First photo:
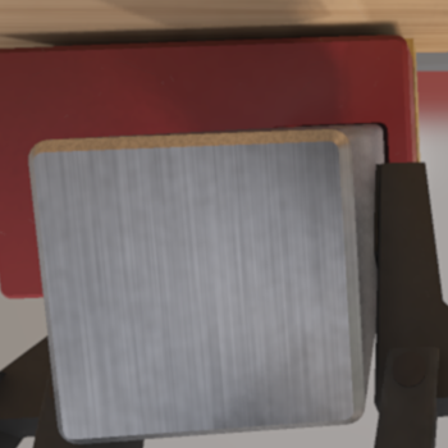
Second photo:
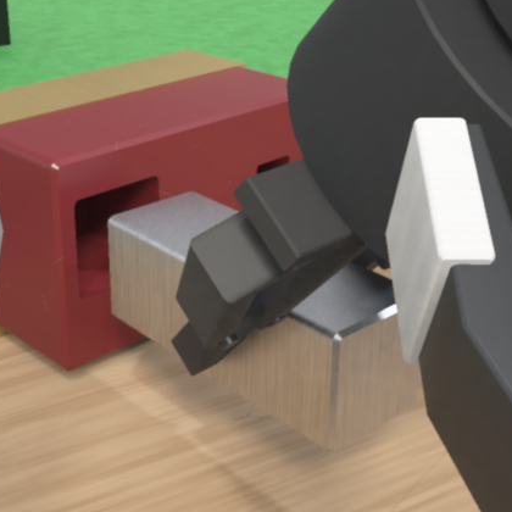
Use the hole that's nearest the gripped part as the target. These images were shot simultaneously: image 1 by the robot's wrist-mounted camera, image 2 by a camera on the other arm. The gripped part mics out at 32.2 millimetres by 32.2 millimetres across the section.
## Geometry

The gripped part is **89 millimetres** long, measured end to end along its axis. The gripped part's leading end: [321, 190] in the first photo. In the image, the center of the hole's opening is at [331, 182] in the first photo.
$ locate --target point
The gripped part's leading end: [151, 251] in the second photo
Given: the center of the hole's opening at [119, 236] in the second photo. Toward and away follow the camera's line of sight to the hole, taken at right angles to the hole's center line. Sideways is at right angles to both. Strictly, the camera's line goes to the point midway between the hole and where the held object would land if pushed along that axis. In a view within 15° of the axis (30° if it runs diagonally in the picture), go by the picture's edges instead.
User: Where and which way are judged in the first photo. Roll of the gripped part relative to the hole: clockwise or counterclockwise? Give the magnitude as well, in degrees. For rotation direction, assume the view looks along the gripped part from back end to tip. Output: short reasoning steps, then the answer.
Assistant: Across its tip, its midline runs from [317, 130] to [324, 248]
Matched to the hole, that would run from [317, 130] to [324, 248]
So it's rolled about 0°
=> 0 degrees
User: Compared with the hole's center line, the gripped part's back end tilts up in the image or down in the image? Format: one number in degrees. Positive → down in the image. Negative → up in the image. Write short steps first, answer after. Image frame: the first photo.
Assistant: Tip at [321, 190]
50 mm back along its center line: [279, 225]
If it were straight, that would be at [265, 228]
The difference has a component of 3.0 px up in the image
At about 5.86 px/mm, that's 3.0 / 5.86 = 0.5 mm
Its back end leans asin(0.5 / 50) = 1° that way, so its tip points down in the image
=> -1
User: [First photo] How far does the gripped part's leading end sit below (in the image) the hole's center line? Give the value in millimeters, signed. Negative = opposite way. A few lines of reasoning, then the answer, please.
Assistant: Tip at [321, 190], hole at [331, 182]
Gap along the axis ≈ 15.4 mm
Pushed straight in, it lands at [331, 183]
Its miss has a component of 0.1 px down in the image
Scale that way ≈ 3.56 px/mm
Offset = 0.1 / 3.56 = 0.0 mm
=> 0.0
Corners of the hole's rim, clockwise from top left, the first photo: [268, 126], [387, 121], [393, 238], [276, 242]
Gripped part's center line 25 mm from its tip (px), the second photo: [206, 280]
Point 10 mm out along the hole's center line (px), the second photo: [140, 246]
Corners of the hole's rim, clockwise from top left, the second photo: [73, 201], [158, 174], [161, 268], [79, 301]
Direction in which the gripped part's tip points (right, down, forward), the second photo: [-0.64, -0.29, 0.71]
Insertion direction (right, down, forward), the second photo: [-0.68, -0.27, 0.68]
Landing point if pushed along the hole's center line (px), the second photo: [119, 236]
